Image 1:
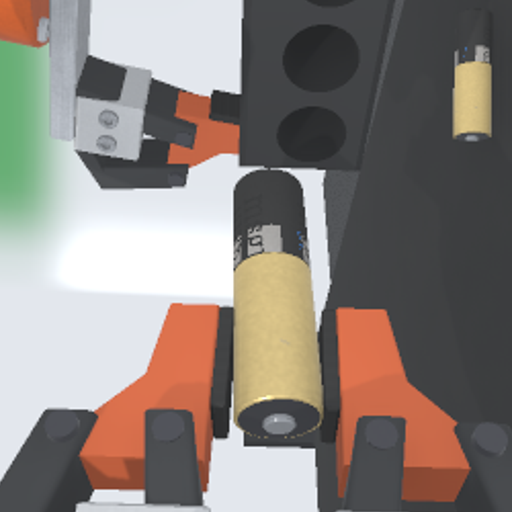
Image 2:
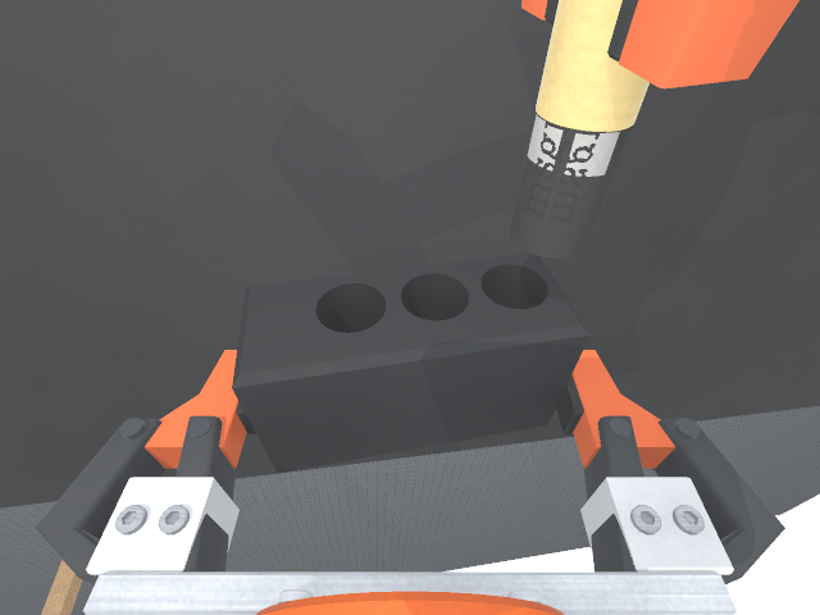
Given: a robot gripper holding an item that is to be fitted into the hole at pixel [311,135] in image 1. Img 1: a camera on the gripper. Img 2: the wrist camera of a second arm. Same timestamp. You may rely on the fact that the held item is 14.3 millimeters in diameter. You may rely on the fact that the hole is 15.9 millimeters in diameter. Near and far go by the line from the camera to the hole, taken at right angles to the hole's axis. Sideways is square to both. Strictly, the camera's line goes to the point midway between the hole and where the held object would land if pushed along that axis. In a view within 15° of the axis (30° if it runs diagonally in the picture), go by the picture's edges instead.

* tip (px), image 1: (268, 192)
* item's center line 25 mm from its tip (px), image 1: (272, 291)
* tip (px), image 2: (547, 237)
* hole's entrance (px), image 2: (514, 285)
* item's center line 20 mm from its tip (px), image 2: (580, 127)
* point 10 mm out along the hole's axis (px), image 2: (522, 252)
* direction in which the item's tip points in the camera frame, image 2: [-0.02, 0.73, 0.68]
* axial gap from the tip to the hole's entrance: 21 mm
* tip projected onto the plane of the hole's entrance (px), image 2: (525, 316)
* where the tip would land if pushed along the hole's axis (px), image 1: (268, 129)

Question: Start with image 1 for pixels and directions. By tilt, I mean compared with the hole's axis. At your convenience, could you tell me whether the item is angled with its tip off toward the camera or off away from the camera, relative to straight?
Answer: Toward

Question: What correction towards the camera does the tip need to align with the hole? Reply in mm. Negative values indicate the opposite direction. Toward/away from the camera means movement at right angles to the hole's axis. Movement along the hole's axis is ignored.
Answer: -2

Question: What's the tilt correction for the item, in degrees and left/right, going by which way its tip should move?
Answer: 2° right
